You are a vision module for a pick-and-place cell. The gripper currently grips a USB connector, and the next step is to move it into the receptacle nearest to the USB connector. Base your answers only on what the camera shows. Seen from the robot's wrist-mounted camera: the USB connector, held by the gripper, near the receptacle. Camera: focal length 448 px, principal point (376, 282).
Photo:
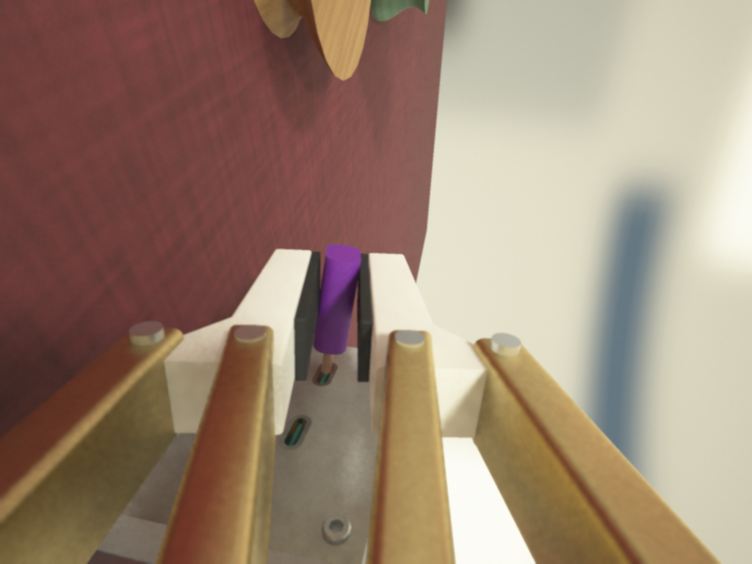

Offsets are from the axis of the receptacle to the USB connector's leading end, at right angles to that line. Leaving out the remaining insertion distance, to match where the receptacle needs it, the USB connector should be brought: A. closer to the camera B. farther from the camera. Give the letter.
A

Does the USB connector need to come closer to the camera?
Yes.

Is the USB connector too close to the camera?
No.

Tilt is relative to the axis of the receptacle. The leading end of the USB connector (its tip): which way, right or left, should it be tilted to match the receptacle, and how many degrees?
Right, 6°

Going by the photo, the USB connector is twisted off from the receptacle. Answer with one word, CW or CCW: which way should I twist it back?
CW

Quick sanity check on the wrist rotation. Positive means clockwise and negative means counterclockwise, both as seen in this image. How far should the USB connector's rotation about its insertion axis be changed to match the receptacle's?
13°
